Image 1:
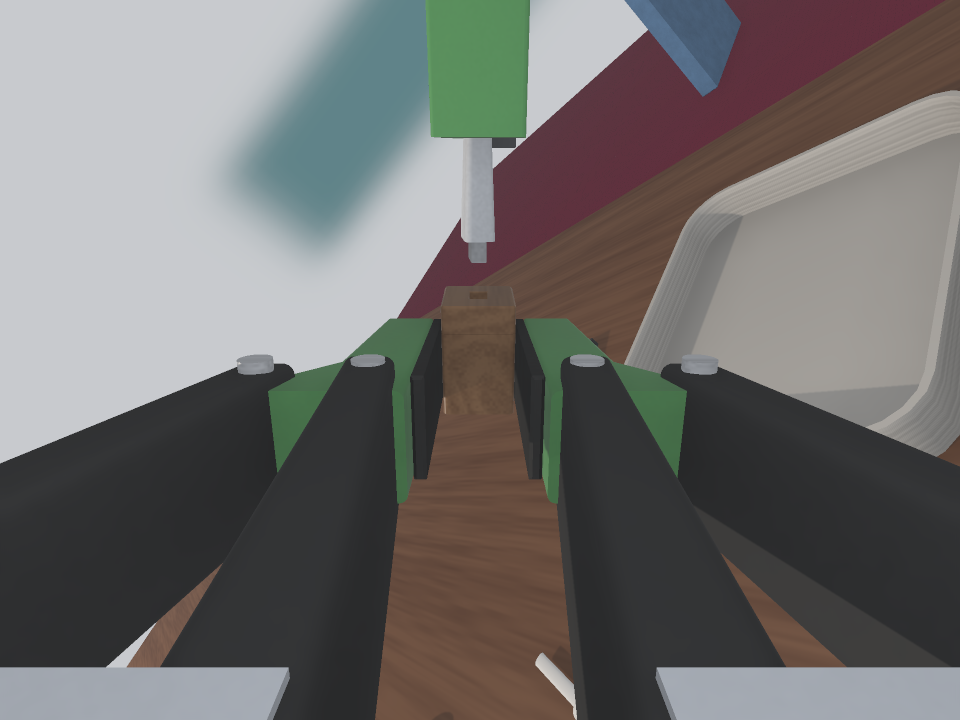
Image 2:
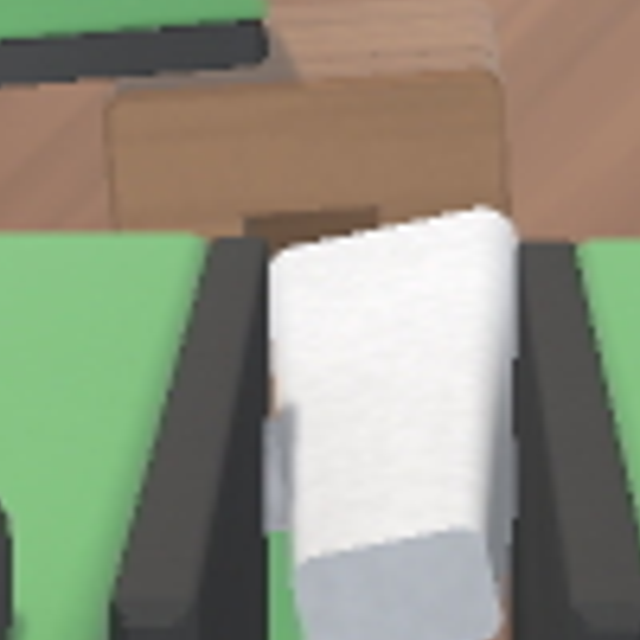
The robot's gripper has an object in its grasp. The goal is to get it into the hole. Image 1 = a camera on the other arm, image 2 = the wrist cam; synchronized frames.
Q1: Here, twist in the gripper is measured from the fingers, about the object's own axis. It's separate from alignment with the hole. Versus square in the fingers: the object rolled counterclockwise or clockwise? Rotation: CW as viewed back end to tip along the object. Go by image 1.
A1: counterclockwise
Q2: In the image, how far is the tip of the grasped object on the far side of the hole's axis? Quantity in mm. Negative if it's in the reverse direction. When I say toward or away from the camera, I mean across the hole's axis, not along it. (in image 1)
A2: +3.7
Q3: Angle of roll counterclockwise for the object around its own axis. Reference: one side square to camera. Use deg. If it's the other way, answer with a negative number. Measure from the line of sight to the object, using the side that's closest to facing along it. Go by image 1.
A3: +8
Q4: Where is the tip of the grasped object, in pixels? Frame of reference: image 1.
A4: (477, 260)
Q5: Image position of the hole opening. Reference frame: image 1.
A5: (478, 295)
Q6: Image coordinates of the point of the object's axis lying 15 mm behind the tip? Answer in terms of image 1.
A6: (477, 187)
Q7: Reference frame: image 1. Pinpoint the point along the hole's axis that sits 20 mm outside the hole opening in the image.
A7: (478, 197)
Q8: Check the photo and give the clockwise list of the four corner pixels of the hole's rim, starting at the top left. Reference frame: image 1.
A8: (469, 291), (487, 291), (487, 299), (469, 299)
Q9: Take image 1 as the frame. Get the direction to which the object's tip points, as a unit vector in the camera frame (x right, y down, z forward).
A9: [0.00, 0.93, 0.37]
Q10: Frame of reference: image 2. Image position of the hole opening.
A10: (313, 257)
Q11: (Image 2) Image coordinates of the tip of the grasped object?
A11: (400, 279)
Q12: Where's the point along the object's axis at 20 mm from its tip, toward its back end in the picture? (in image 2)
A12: (399, 400)
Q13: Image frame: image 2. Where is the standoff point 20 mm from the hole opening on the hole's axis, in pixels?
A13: (299, 368)
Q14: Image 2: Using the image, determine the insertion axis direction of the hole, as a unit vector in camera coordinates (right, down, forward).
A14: [0.01, -0.26, 0.97]
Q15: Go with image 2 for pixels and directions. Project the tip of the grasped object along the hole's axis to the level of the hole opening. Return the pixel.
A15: (401, 246)
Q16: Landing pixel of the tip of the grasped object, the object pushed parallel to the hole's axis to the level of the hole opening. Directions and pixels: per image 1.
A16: (477, 290)
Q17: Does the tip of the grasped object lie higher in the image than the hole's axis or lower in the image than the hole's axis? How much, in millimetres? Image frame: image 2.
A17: 0.5 mm higher
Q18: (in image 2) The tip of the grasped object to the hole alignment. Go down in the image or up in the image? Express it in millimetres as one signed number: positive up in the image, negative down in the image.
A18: -0.5
